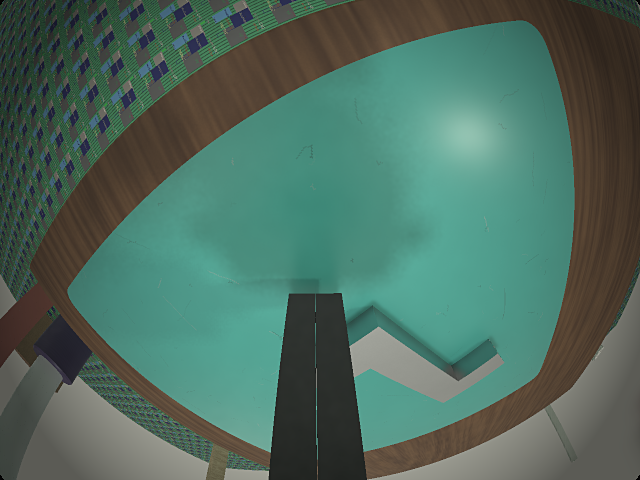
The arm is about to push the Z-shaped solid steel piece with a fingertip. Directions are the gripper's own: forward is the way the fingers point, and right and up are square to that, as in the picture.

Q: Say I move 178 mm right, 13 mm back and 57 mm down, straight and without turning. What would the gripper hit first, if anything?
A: The Z-shaped solid steel piece

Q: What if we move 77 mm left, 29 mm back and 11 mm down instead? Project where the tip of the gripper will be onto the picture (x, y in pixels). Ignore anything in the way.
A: (157, 350)

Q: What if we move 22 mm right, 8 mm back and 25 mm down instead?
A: (356, 348)

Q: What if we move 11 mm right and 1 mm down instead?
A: (339, 305)
